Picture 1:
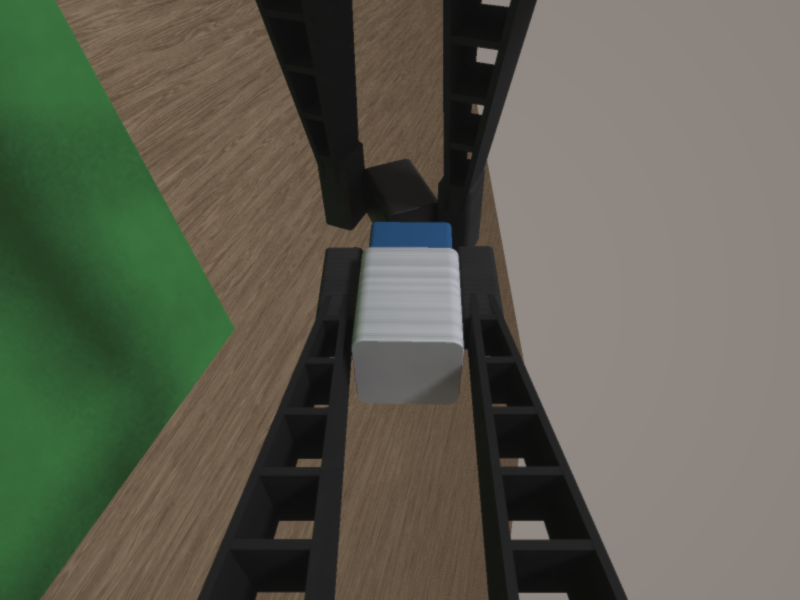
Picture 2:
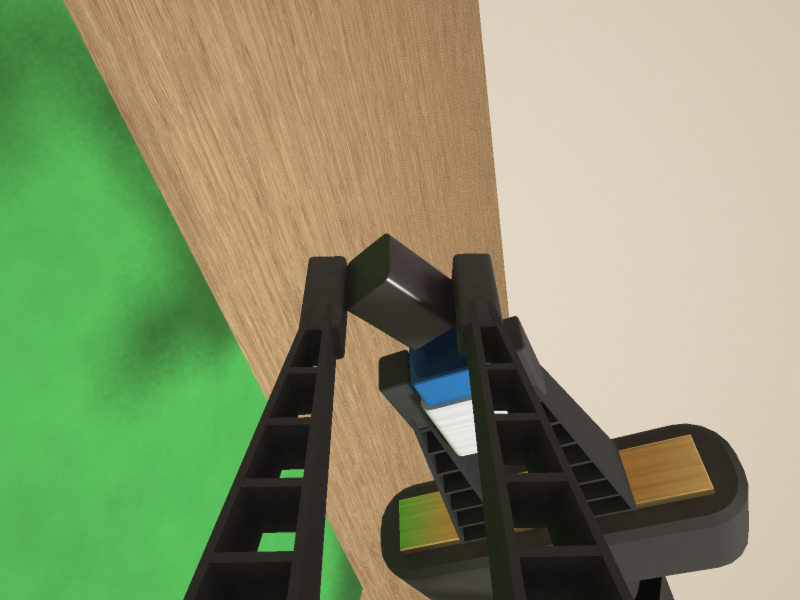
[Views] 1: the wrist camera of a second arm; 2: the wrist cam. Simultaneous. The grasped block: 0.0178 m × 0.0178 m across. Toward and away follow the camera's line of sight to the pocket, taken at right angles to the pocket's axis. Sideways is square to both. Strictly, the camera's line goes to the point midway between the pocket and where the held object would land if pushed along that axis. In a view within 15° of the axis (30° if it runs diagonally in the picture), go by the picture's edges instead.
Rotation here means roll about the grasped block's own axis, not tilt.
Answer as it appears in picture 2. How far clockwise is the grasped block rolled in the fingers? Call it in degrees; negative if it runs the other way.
-1
